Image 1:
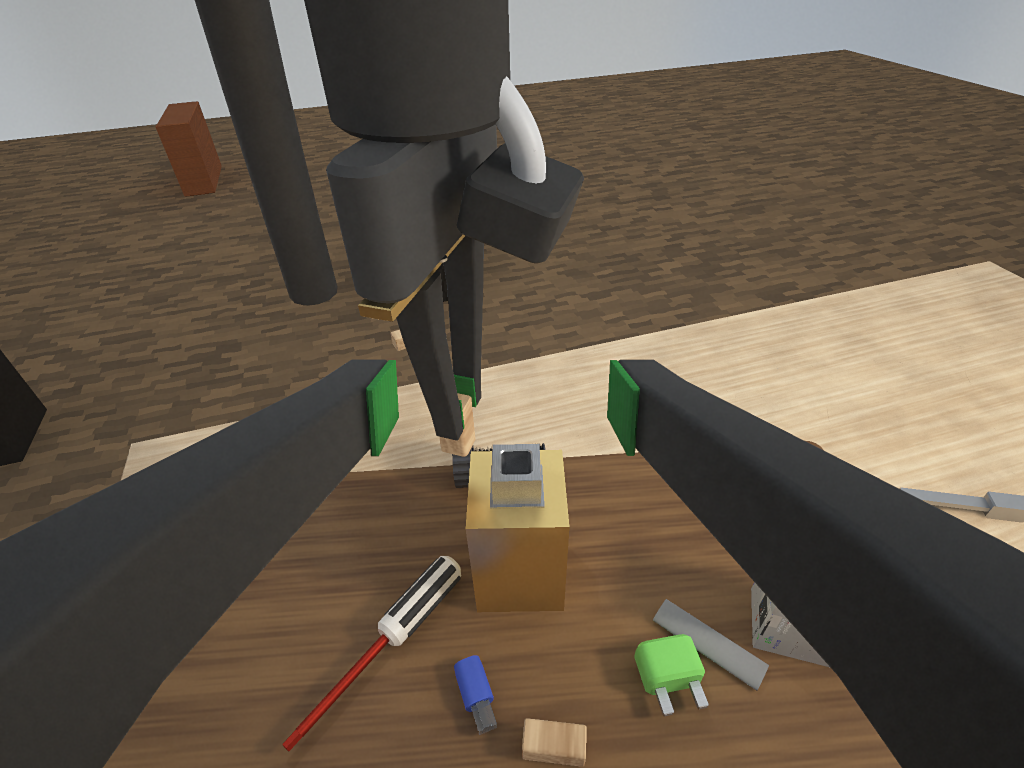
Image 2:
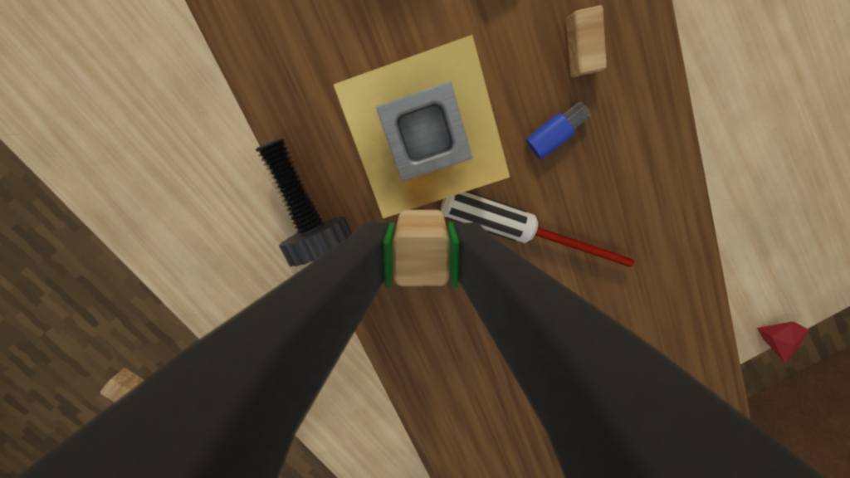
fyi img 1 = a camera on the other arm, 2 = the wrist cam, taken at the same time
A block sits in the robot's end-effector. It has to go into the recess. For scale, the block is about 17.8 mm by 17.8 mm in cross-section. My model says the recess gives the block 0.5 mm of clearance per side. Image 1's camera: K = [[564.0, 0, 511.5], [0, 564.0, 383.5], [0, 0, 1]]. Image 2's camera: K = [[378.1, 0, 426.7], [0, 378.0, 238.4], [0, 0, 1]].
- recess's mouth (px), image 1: (516, 461)
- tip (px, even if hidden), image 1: (458, 445)
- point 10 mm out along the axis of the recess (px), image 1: (515, 450)
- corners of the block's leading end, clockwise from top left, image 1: (451, 433), (475, 438), (465, 456), (441, 451)
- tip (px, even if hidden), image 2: (421, 230)
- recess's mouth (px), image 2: (425, 133)
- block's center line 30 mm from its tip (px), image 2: (421, 254)
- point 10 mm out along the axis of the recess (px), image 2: (425, 133)
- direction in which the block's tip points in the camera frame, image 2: [-0.02, -0.28, 0.96]
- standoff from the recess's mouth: 1 mm
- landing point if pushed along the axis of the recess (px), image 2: (421, 230)
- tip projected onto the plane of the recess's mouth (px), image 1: (458, 446)
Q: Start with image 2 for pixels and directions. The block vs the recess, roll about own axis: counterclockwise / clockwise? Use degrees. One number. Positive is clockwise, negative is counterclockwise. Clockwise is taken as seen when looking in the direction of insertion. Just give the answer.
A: 18
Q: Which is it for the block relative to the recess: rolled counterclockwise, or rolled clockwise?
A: clockwise
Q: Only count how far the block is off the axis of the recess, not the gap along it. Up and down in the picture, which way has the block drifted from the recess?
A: Down
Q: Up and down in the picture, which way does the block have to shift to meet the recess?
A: Up
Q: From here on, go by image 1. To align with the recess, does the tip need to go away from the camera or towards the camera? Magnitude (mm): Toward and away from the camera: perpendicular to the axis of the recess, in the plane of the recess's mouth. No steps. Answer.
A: towards, 17 mm
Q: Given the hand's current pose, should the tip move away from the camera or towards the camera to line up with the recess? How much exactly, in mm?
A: towards, 17 mm
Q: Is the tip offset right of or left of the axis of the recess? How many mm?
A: left, 35 mm
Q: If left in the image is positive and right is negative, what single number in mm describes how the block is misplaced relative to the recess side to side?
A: +35 mm
